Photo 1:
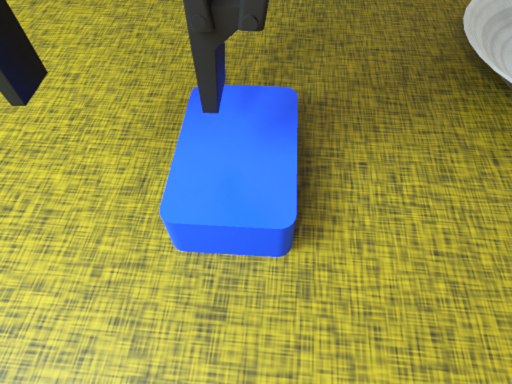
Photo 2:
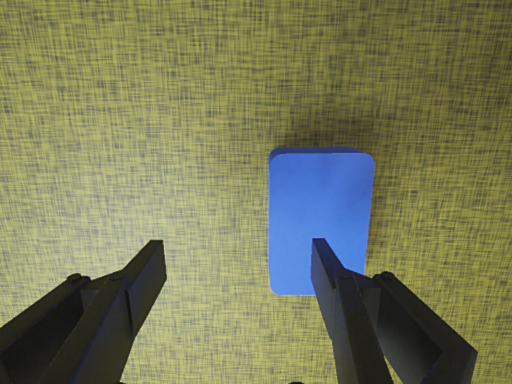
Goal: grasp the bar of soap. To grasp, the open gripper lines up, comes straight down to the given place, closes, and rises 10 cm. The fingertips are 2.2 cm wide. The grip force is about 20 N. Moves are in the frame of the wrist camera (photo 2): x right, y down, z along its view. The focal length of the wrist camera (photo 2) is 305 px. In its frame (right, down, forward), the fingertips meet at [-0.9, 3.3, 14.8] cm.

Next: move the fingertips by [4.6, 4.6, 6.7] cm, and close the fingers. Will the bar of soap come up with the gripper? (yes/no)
no

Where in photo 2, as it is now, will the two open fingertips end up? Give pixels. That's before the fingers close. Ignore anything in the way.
[257, 304] and [358, 303]

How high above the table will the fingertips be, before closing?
0.6 cm
